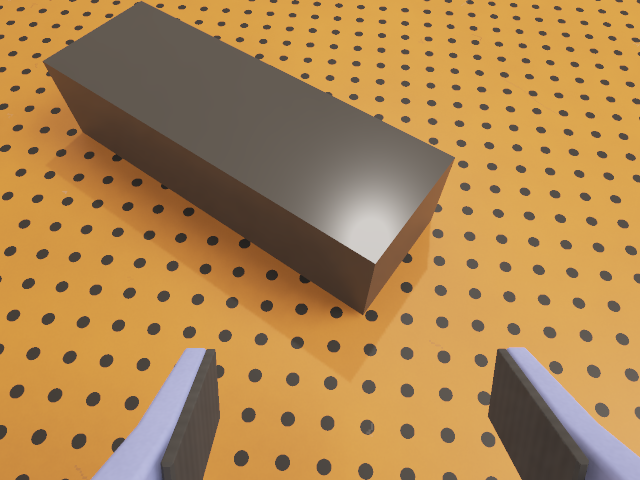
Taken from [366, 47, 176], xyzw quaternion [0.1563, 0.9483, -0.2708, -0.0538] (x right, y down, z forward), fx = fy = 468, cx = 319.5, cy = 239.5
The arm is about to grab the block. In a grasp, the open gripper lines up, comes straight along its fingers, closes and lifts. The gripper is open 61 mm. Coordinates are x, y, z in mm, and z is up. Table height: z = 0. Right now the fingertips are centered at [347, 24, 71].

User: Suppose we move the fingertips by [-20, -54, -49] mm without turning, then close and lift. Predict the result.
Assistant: It slips out as the fingers close.

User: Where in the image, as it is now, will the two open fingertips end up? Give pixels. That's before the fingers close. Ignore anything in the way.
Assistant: [261, 263] and [422, 263]

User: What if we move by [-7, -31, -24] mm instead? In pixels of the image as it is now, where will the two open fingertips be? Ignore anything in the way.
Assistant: [232, 298] and [434, 298]

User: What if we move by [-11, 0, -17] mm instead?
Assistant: [270, 387] and [506, 386]

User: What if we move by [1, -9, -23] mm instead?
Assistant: [222, 376] and [446, 376]
